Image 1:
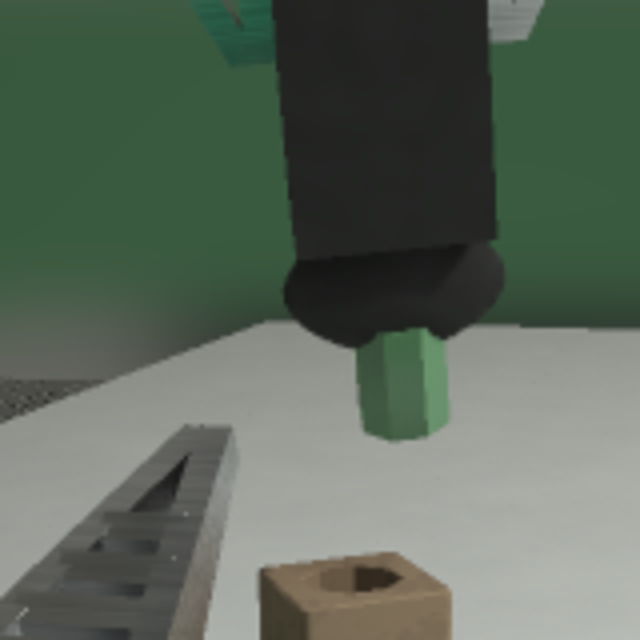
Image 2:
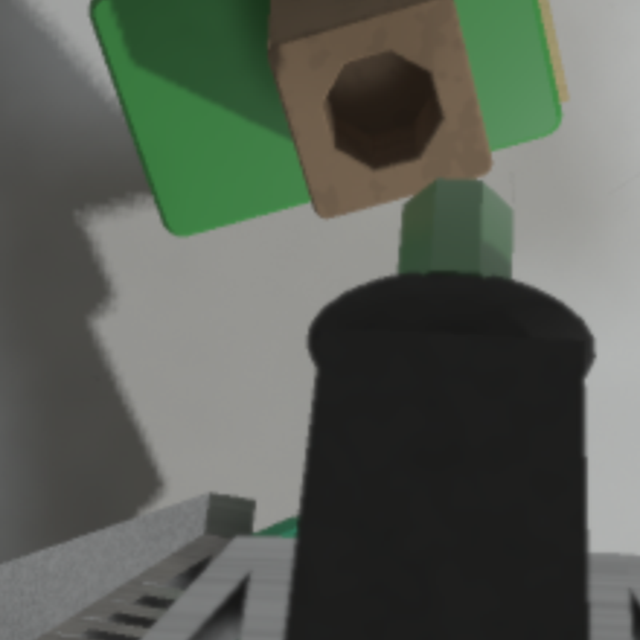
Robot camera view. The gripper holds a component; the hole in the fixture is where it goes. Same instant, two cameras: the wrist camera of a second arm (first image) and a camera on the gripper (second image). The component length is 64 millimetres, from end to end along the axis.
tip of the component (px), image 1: (404, 421)
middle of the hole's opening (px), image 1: (352, 578)
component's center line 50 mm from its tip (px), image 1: (376, 26)
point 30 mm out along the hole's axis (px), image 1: (347, 350)
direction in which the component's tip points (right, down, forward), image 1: [0.04, 0.86, 0.52]
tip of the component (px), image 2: (457, 222)
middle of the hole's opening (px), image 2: (382, 111)
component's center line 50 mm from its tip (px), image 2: (437, 600)
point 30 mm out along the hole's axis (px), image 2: (393, 214)
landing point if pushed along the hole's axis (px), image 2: (443, 148)
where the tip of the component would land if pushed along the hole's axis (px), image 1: (406, 585)

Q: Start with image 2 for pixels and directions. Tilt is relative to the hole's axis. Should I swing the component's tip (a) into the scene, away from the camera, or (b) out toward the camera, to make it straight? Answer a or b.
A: a

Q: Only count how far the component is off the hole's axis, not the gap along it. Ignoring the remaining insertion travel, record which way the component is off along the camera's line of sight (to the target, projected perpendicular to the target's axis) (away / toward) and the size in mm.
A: Away, 5 mm

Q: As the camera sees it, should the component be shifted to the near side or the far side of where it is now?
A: the near side

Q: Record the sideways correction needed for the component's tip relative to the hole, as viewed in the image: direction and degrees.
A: Left, 8°

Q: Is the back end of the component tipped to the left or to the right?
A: left

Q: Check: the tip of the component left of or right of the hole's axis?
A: right

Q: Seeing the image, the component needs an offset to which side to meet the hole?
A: The left
